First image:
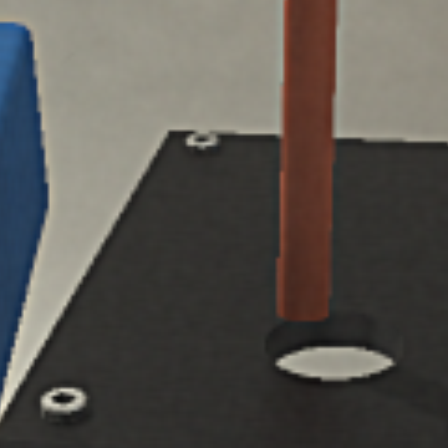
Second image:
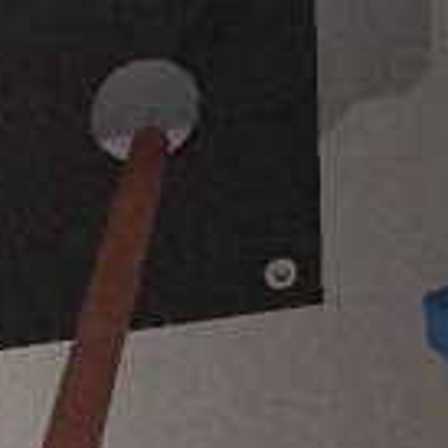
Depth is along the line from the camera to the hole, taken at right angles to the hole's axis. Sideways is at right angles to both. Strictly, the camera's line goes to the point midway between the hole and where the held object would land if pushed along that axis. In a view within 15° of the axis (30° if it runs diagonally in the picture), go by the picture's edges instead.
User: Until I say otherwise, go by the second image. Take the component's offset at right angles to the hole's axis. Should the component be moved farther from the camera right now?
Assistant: No

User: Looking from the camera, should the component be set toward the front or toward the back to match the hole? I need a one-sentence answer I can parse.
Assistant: It should be set toward the front.

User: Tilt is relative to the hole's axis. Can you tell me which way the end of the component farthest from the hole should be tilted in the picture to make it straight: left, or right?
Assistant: Right
